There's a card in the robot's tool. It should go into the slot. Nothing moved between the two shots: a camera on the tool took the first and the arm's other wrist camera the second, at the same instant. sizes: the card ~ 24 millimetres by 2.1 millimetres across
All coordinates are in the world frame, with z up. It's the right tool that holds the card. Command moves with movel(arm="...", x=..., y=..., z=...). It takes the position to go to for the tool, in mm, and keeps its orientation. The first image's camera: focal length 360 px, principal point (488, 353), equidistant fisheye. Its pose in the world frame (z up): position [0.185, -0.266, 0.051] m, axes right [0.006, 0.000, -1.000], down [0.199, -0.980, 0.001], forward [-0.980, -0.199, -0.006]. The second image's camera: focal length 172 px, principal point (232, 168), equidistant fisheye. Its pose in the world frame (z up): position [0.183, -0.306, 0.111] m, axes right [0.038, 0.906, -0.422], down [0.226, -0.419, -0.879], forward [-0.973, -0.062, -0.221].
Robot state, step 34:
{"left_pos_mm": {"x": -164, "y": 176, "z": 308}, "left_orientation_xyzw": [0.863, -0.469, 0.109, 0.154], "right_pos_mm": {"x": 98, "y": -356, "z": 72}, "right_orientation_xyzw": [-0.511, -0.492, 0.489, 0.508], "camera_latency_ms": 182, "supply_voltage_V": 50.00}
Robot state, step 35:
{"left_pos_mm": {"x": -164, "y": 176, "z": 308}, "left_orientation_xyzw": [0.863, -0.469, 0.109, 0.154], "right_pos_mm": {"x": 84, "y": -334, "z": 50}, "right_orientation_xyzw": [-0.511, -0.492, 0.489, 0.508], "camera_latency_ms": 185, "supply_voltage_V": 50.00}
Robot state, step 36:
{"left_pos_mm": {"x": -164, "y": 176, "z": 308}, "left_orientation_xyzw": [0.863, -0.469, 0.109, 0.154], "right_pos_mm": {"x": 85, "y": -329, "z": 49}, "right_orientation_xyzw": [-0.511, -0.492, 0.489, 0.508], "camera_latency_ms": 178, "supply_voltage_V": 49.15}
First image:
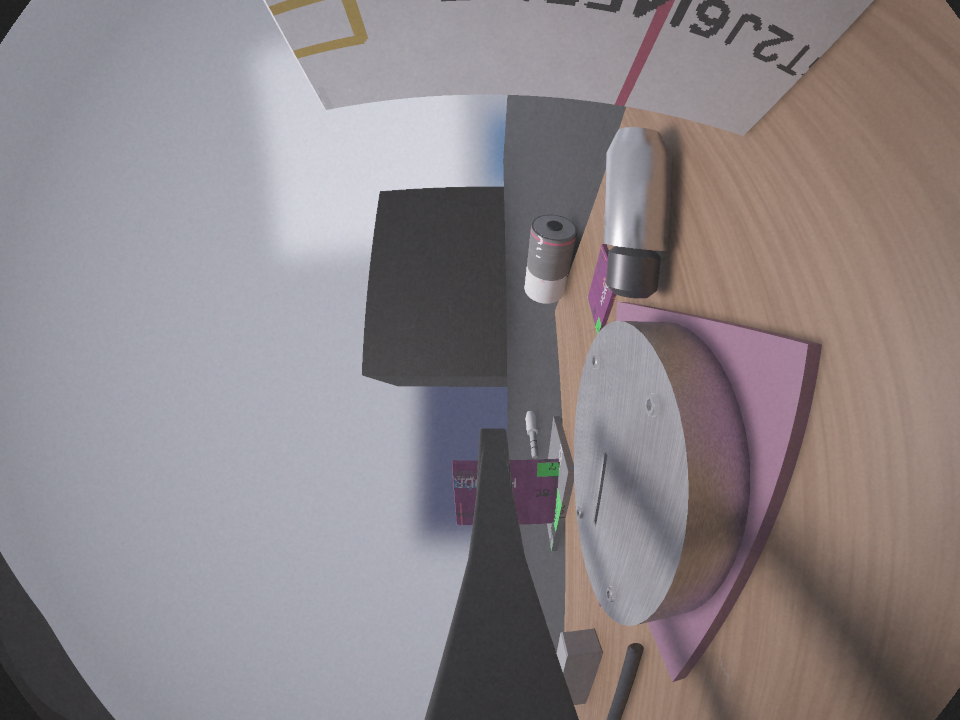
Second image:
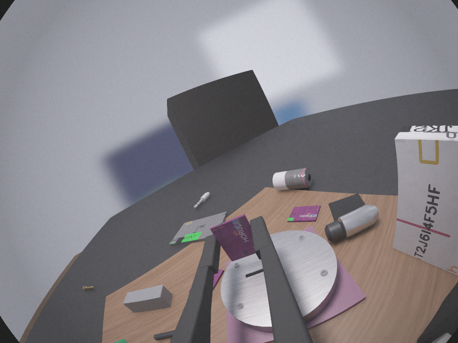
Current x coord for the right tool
85 mm
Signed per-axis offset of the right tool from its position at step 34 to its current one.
{"x": -13, "y": 27, "z": -23}
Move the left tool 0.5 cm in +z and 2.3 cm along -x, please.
movel(arm="left", x=-187, y=176, z=313)
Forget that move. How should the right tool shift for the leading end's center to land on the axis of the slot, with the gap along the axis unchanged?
movel(arm="right", x=94, y=-323, z=49)
